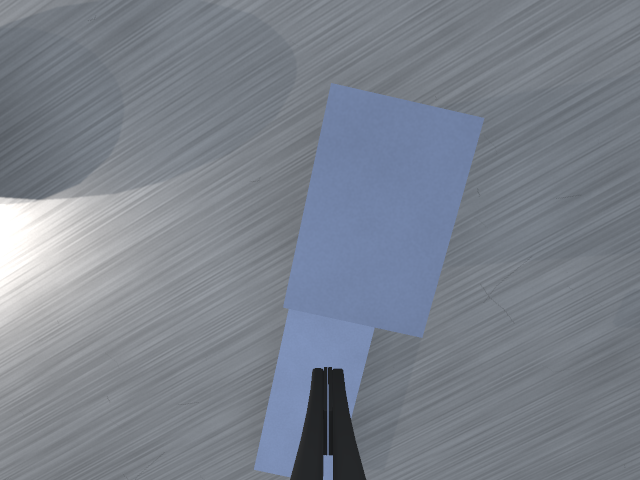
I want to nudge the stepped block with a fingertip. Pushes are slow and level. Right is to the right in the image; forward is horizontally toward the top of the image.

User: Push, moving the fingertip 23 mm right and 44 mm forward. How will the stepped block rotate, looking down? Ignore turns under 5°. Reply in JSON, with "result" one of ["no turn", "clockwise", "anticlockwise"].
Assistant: {"result": "anticlockwise"}

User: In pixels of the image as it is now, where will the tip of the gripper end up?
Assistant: (409, 246)

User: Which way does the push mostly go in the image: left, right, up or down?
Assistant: up

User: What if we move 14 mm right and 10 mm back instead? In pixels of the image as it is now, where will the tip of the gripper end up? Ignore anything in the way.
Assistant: (373, 417)

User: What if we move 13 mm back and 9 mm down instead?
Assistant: (327, 408)

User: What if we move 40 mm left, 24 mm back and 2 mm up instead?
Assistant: (200, 459)
